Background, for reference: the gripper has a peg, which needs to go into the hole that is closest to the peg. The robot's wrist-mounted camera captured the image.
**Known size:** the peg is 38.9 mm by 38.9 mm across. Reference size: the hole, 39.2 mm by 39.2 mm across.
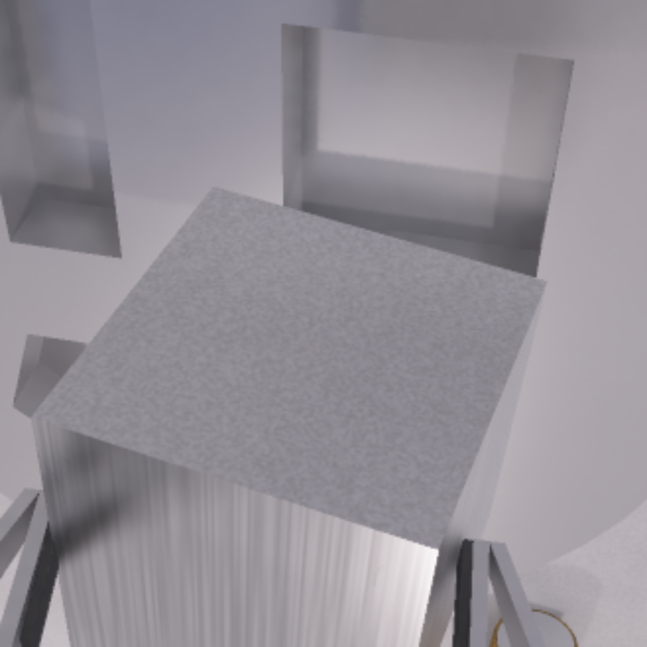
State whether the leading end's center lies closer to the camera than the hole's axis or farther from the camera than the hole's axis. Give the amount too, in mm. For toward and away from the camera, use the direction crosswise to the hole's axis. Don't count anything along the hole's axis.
farther, 1.9 mm
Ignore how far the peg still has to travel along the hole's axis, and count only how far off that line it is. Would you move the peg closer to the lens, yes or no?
Yes
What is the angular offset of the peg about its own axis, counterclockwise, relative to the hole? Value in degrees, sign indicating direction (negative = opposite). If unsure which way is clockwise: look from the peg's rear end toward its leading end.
-3
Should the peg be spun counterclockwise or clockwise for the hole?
Counterclockwise
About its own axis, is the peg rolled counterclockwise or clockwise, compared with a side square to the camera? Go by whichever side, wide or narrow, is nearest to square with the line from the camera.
counterclockwise
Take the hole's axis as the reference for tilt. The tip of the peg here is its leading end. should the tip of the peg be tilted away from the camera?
yes
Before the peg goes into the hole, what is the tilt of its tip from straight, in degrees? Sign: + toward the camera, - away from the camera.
+3°
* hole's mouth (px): [415, 171]
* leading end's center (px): [362, 363]
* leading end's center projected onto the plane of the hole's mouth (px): [414, 183]
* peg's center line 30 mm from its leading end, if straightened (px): [309, 546]
